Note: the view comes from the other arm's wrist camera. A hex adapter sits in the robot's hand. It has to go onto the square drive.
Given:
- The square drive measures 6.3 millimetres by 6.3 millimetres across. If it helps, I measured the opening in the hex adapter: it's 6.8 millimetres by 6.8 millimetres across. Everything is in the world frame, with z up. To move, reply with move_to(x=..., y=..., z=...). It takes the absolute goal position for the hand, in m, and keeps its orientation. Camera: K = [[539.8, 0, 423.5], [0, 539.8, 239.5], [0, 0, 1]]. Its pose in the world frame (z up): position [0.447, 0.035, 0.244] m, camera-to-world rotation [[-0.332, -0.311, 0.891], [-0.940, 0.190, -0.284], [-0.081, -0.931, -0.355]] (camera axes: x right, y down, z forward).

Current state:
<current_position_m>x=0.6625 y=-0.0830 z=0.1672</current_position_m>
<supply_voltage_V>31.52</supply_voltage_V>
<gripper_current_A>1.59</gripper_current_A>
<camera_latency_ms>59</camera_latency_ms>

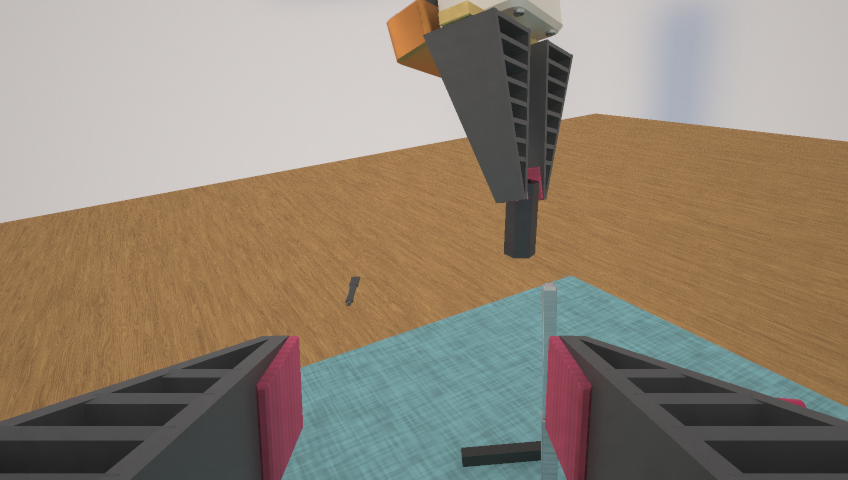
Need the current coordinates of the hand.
x=0.6625 y=-0.0830 z=0.1672
